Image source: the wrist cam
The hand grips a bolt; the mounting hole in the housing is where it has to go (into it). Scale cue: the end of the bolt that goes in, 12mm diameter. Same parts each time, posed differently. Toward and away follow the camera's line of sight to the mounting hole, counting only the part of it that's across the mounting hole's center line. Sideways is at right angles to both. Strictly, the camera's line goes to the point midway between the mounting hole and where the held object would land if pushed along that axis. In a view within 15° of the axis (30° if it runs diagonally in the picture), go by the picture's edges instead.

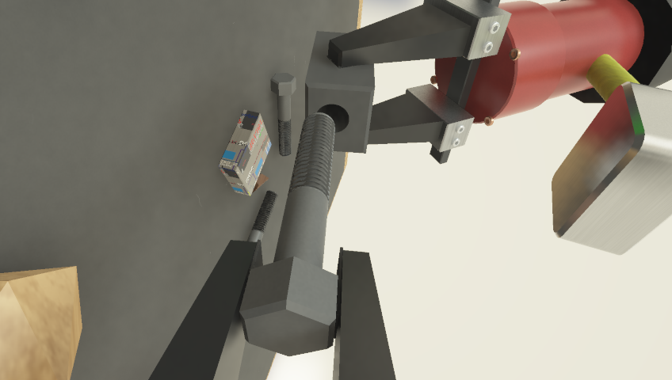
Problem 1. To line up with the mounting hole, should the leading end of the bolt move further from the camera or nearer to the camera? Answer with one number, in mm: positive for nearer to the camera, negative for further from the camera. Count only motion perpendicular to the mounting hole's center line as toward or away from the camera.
-4.0
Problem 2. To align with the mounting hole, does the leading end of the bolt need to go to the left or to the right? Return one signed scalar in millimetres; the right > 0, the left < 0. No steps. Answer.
4.6

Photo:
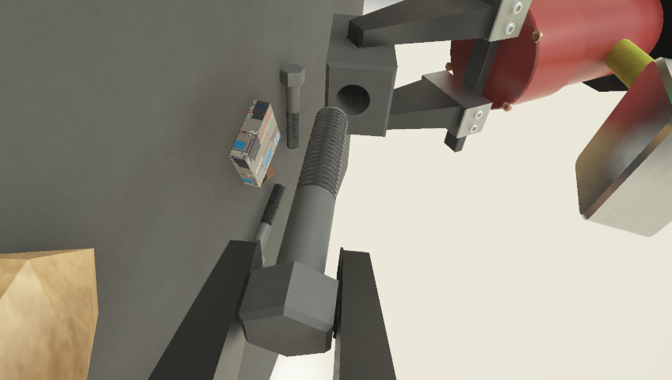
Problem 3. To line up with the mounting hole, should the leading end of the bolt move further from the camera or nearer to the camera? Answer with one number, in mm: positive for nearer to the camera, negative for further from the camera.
-0.3
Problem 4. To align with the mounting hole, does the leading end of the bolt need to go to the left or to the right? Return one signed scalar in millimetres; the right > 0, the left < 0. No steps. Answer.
7.2

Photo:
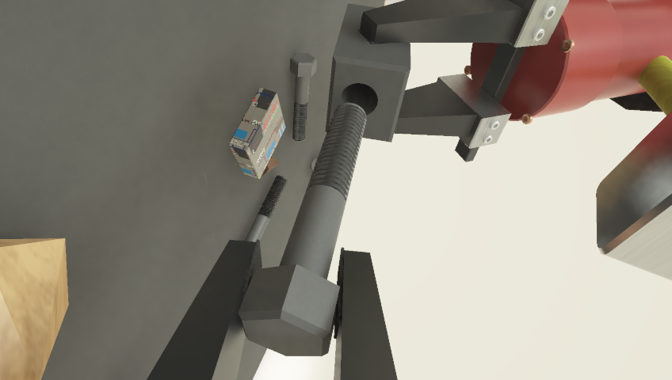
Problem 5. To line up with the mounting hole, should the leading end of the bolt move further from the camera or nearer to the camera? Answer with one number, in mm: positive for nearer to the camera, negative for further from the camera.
3.8
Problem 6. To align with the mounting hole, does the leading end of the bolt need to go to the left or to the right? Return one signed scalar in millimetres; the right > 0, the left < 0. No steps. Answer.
2.1

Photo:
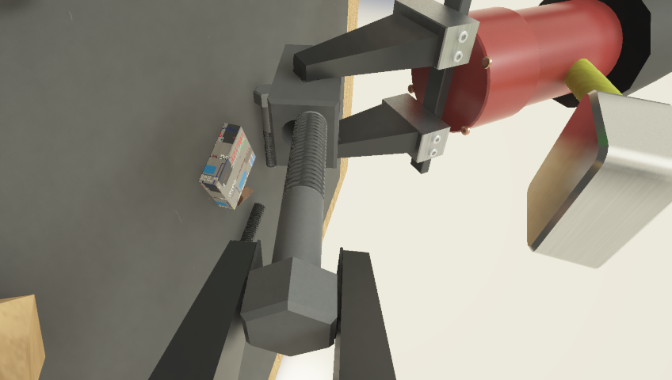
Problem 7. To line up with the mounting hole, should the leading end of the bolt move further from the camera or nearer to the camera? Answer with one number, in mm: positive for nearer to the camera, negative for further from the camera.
-8.2
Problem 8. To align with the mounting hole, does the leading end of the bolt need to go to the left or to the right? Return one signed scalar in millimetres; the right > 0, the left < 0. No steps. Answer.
-3.9

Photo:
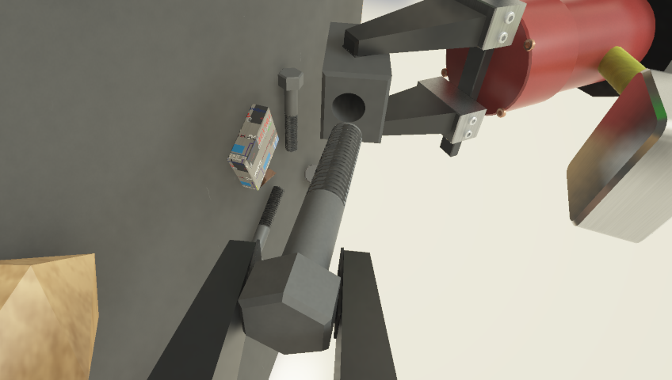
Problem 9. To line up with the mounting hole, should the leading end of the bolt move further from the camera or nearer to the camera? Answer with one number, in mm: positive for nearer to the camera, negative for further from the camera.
1.9
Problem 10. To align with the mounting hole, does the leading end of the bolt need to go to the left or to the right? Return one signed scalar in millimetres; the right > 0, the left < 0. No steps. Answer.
0.1

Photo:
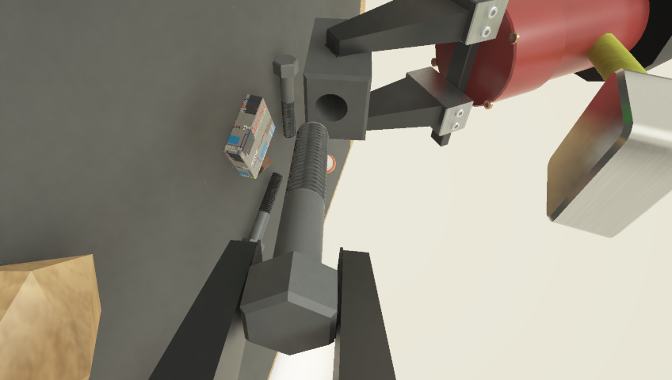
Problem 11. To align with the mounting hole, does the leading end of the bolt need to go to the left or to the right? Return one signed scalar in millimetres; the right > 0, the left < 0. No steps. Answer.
5.6

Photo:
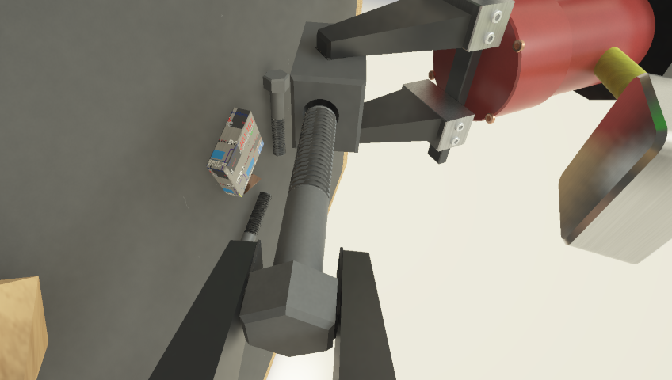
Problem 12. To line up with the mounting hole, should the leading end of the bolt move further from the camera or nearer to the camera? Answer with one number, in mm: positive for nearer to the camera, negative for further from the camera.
0.0
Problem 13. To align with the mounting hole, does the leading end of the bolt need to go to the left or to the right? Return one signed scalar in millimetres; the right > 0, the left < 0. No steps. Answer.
0.0

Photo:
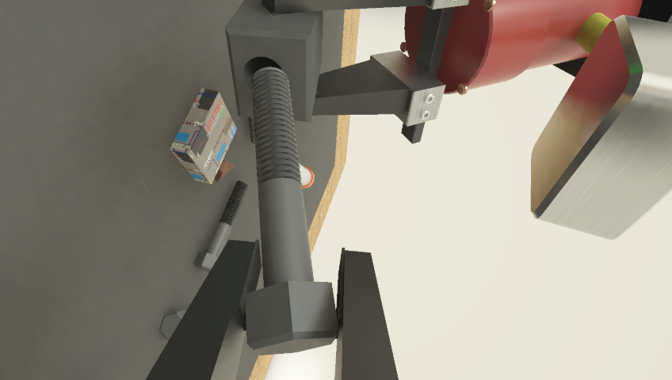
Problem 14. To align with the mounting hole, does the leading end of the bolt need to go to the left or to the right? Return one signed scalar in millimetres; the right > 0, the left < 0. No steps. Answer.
-2.2
